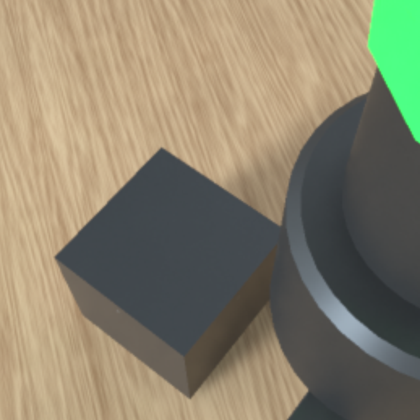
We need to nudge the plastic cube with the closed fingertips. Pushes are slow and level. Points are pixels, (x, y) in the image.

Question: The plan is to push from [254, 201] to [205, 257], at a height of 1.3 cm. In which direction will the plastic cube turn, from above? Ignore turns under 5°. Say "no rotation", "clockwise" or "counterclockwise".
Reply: no rotation
